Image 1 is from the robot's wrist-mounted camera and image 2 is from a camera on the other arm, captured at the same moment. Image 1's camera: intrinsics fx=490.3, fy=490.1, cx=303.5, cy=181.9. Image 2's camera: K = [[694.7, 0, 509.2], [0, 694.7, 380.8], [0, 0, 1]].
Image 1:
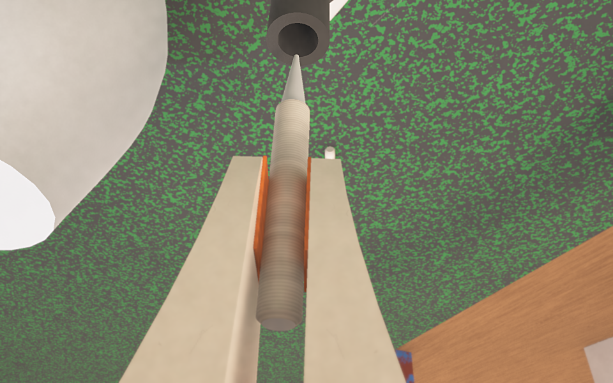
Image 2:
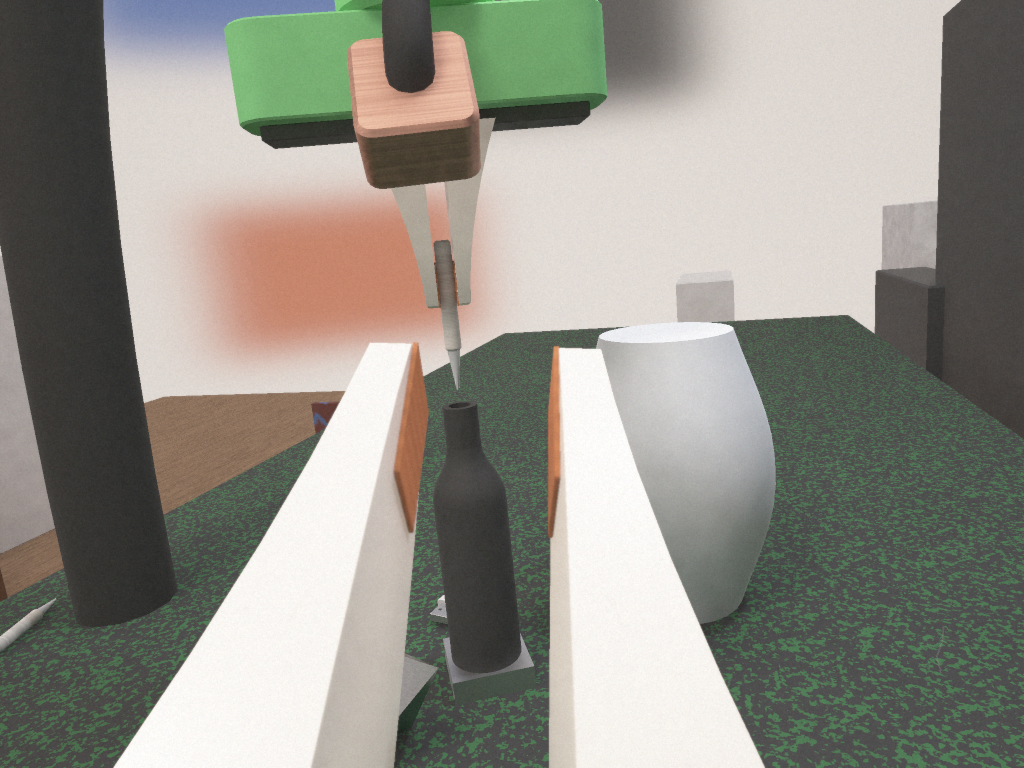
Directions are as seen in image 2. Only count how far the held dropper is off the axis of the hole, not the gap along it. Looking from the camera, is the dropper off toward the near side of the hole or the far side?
Near side
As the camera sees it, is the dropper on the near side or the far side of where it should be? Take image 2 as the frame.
the near side
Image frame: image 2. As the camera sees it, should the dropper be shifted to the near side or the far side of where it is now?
the far side
